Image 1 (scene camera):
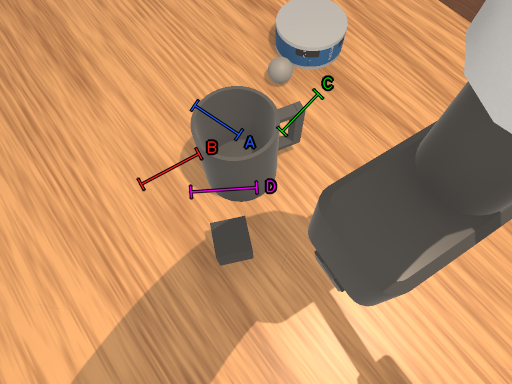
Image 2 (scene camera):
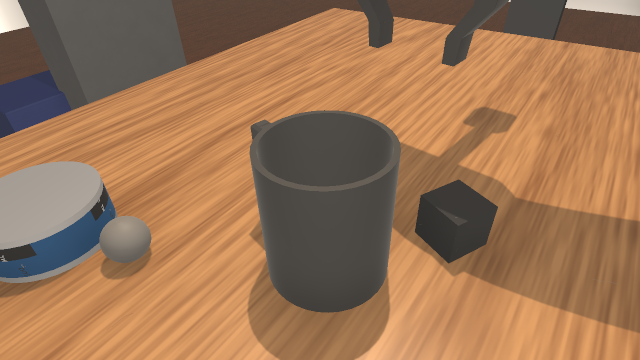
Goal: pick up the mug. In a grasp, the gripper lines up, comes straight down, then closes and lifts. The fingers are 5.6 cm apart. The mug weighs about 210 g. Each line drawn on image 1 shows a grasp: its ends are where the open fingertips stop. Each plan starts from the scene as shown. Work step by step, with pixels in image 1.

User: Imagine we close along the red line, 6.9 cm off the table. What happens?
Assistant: Open fingertips: [141, 184] and [198, 153]
Way in: a finger hits the mug at [193, 137].
Answer: A finger hits the mug on the way in.

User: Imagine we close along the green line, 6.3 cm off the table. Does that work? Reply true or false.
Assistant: Open fingertips: [282, 131] and [318, 93]
Way in: a finger hits the mug at [274, 109].
Answer: false

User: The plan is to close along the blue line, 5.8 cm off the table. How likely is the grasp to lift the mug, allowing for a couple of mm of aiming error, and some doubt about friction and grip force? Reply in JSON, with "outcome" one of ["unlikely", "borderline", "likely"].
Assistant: Open fingertips: [194, 105] and [238, 134]
Way in: clear.
The fingers overlap it by 3.0 cm from their tips.
Width at the pads: 0.6 cm
Once gripped, the pads press on it about 10° from head-on.
Weight: about 210 g
Center of mass: [244, 149], 3.9 cm horizontally from the middle of where it's gripped
The pads can hold that.
Answer: {"outcome": "likely"}
